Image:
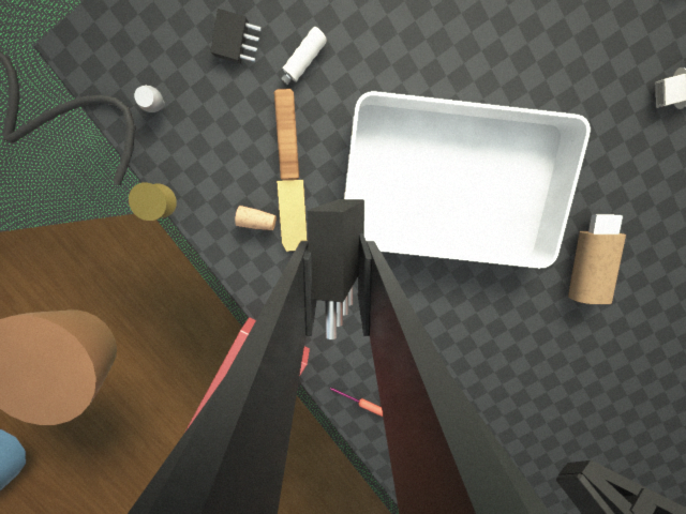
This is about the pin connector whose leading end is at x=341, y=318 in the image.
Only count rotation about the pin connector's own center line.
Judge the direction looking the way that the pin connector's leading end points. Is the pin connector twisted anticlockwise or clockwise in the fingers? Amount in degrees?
14° clockwise
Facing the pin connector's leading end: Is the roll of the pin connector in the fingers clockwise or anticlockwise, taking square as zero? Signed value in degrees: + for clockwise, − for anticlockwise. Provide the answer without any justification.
-14
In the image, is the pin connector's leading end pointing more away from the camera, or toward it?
away
